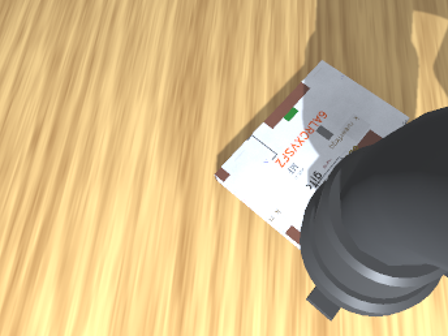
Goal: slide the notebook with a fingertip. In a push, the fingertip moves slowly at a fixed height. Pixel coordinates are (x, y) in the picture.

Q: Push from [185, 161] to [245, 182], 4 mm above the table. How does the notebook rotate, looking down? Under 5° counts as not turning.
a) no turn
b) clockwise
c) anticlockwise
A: c
